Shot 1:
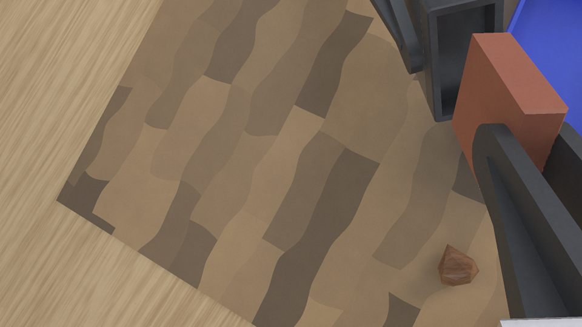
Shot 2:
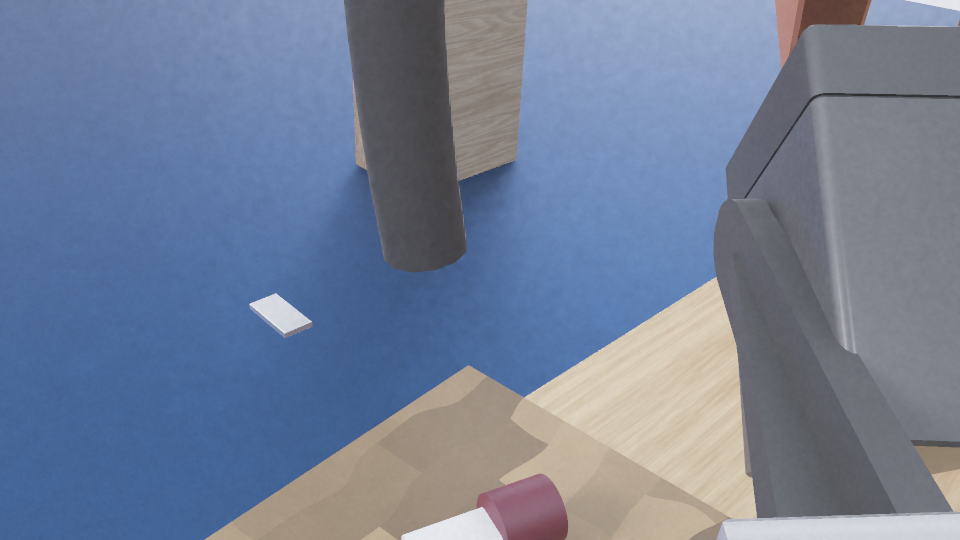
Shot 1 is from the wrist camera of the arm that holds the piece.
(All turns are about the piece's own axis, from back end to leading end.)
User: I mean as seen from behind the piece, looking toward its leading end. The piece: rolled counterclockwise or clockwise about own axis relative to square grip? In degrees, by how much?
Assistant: 0.0°
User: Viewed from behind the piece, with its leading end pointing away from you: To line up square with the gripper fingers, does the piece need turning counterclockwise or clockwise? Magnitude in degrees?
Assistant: 0.0°
